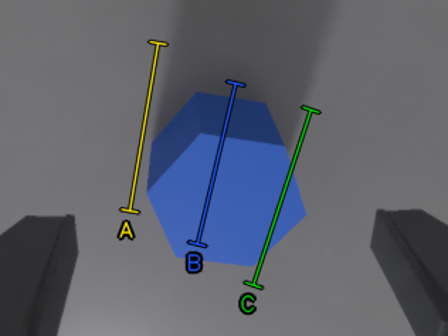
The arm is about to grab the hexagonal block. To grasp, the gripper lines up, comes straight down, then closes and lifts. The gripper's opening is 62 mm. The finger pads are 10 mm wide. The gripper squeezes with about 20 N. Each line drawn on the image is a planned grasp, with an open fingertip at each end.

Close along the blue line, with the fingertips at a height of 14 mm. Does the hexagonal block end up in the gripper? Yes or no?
Yes
